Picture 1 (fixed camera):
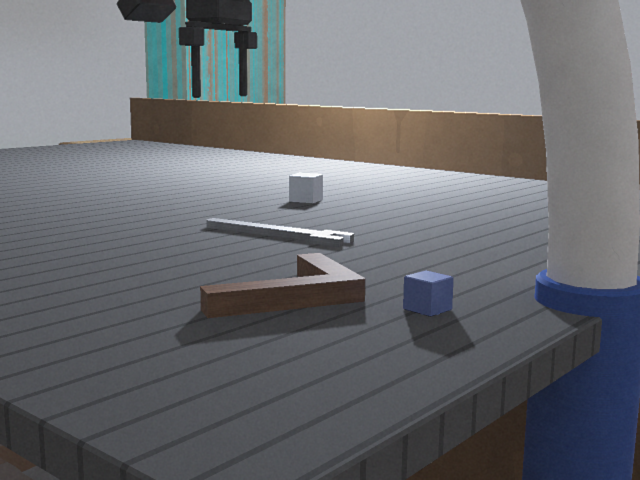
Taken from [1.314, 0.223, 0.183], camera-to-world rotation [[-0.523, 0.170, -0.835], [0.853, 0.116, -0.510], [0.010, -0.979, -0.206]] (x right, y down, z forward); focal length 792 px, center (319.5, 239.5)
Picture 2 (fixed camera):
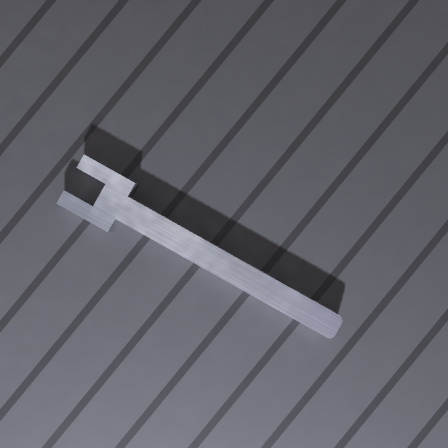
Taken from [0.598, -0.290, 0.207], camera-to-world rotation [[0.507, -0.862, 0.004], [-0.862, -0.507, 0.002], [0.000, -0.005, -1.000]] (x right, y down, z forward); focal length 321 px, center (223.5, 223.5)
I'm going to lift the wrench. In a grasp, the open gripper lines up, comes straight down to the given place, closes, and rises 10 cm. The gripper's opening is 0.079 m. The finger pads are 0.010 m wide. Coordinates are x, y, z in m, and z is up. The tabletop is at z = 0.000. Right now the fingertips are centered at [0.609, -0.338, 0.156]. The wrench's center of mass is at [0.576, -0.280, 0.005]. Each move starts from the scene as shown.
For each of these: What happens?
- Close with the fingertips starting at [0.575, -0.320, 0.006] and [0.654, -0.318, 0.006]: A finger hits the wrench on the way in.
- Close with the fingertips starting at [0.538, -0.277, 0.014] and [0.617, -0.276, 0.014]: The fingers miss it, and close on air.
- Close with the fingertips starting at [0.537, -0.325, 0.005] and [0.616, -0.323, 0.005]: It's held firmly, and lifts cleanly.
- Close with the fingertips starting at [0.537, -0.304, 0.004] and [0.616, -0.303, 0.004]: It's held firmly, and lifts cleanly.
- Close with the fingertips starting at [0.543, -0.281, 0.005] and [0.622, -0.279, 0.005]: It's held firmly, and lifts cleanly.
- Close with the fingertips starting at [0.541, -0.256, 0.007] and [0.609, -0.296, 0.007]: It slips out of the fingers as they lift.
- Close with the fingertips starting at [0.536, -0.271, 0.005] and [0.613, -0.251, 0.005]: It's held firmly, and lifts cleanly.
